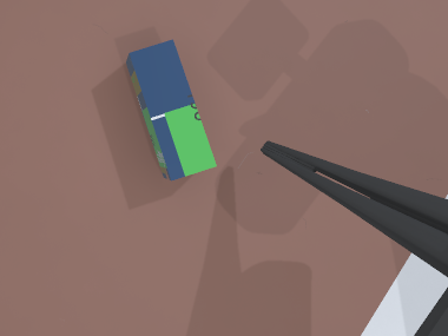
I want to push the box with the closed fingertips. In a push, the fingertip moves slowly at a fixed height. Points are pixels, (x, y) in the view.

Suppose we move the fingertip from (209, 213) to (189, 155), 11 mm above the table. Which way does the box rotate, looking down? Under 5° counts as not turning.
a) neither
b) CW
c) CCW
a
